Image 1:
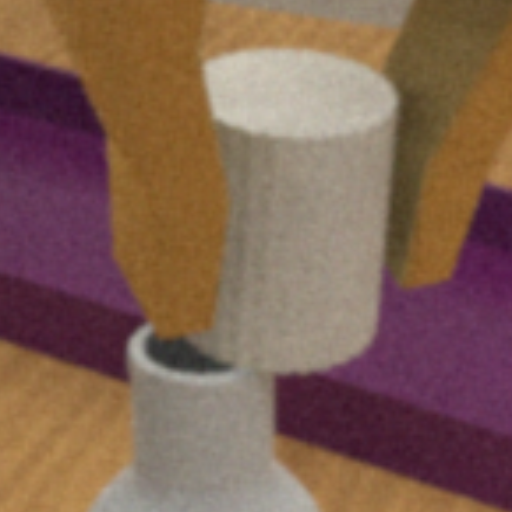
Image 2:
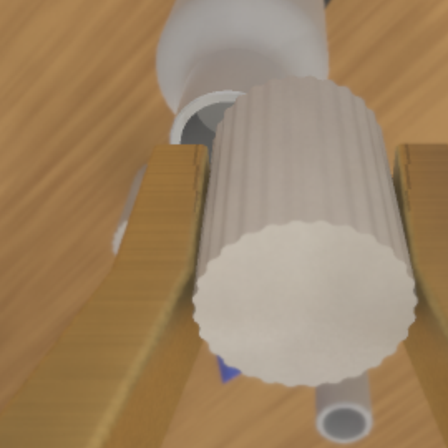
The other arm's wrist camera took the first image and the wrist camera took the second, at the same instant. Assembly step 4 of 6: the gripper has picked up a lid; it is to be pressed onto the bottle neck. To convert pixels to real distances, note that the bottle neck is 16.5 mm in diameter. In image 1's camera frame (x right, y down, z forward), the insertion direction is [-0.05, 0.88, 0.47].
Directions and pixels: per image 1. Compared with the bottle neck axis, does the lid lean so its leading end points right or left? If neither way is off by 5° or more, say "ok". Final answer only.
ok

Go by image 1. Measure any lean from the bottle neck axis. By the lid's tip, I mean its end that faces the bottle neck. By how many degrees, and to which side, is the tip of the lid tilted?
3° to the left

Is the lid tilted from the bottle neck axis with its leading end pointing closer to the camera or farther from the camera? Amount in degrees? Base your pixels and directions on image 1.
3° farther

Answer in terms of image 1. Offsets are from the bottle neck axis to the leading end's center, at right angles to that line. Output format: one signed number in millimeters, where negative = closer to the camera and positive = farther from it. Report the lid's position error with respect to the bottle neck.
3.7

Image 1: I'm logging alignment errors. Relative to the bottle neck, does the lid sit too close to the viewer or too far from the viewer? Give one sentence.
It sits too far from the viewer.
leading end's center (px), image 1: (277, 319)
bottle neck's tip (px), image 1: (202, 344)
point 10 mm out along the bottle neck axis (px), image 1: (201, 267)
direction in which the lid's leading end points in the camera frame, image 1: [-0.10, 0.86, 0.51]
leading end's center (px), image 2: (298, 150)
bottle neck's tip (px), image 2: (229, 145)
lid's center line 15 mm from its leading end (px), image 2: (301, 220)
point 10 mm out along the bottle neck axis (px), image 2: (223, 185)
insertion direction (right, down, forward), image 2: [0.01, -0.43, 0.90]
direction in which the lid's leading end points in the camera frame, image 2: [-0.02, -0.48, 0.88]
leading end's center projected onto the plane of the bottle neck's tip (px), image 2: (298, 145)
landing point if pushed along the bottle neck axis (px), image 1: (277, 328)
